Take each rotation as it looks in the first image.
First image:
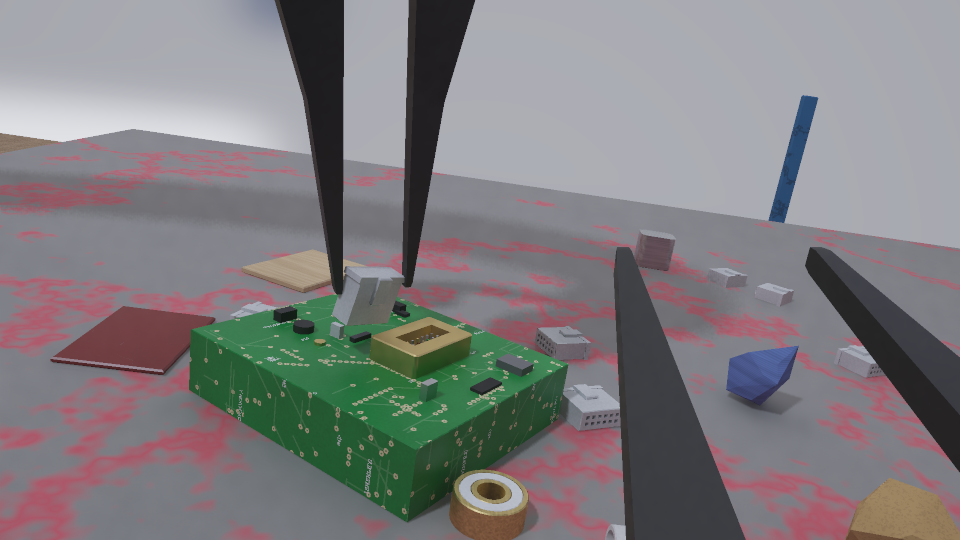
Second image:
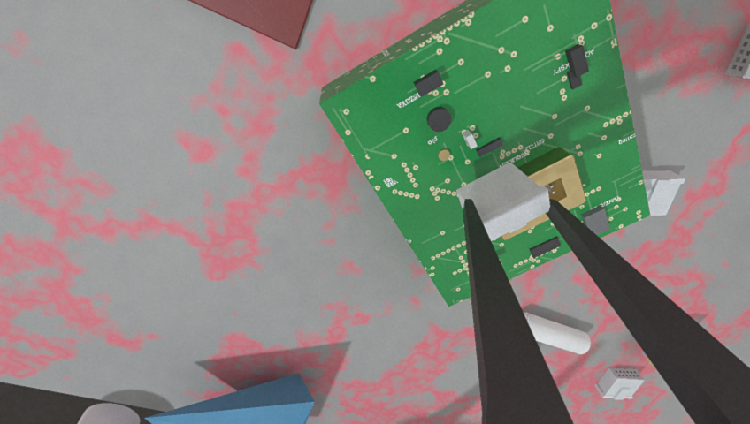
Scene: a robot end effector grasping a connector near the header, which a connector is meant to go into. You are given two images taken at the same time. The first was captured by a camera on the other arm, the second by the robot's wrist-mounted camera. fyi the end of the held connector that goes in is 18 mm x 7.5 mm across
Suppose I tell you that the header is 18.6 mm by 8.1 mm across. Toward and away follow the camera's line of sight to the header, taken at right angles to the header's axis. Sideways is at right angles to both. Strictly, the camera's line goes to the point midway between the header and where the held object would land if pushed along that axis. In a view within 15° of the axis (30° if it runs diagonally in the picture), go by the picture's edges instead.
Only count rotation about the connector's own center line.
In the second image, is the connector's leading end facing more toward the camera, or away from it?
away

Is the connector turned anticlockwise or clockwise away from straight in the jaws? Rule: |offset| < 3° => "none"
anticlockwise
